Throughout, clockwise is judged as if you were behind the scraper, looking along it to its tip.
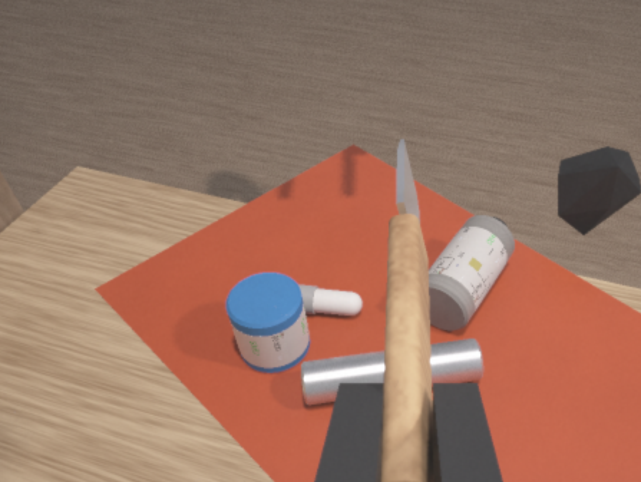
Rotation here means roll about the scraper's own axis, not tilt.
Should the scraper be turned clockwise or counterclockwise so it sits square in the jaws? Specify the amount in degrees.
11° clockwise
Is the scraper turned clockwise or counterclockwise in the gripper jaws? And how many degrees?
11° counterclockwise
